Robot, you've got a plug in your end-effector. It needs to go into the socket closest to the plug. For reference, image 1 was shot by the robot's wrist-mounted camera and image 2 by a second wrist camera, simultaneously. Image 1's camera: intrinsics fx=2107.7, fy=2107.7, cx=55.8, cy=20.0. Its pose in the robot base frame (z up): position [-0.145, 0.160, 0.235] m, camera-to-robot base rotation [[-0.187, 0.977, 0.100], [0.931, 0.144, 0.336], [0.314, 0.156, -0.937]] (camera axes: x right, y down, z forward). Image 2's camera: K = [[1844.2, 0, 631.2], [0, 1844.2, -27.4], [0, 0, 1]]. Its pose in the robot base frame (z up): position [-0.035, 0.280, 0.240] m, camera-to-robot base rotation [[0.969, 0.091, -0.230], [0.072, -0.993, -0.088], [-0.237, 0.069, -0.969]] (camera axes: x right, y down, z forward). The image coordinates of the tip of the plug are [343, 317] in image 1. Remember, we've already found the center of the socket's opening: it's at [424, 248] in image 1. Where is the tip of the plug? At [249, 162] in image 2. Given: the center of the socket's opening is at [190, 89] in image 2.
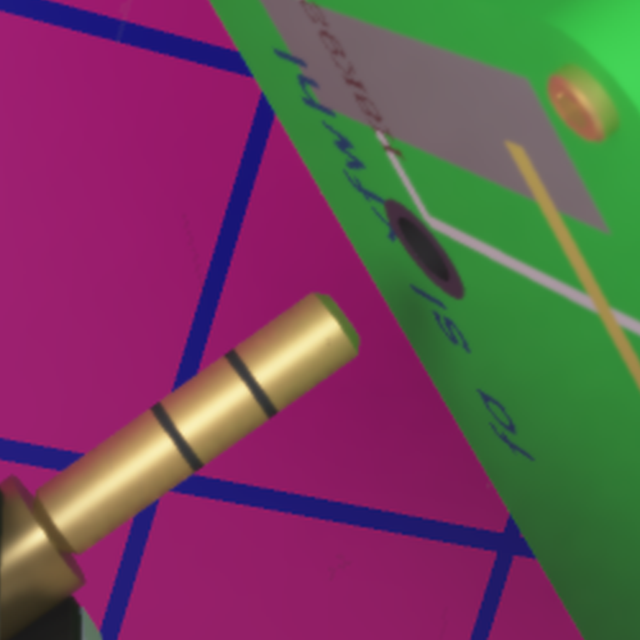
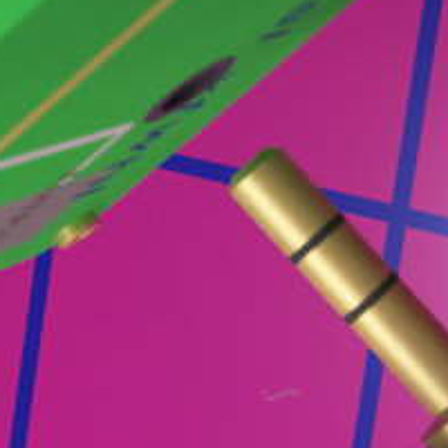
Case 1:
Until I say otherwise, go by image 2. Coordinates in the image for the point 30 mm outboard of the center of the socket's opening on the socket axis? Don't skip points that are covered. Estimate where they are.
[380, 346]
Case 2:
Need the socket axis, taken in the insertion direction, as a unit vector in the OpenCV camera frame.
[-0.61, -0.79, 0.09]
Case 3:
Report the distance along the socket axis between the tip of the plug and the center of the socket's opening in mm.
9 mm
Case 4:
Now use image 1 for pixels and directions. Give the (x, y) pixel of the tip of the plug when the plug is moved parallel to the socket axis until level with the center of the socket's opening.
[428, 254]
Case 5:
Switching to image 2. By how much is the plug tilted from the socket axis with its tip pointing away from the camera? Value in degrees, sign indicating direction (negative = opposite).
-5
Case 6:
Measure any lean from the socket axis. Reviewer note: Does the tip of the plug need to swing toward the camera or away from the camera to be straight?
The tip needs to swing 5° away from the camera.
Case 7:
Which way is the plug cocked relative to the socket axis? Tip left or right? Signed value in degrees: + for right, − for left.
-6
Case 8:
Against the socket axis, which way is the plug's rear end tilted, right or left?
Right
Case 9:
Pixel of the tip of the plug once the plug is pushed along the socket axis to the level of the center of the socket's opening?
[192, 86]
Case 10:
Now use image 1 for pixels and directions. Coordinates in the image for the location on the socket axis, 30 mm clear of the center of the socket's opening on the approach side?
[137, 463]
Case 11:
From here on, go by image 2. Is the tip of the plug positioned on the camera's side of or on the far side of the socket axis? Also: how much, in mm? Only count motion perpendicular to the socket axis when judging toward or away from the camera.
0 mm
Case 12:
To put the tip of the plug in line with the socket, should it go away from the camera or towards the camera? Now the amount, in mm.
0 mm
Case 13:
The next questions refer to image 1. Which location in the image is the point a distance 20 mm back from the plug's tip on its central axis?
[147, 457]
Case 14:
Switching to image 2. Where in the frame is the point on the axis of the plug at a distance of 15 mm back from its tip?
[356, 281]
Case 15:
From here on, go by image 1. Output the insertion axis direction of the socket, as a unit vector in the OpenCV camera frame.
[0.81, -0.56, 0.18]
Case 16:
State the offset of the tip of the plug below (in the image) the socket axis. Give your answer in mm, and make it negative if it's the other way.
1
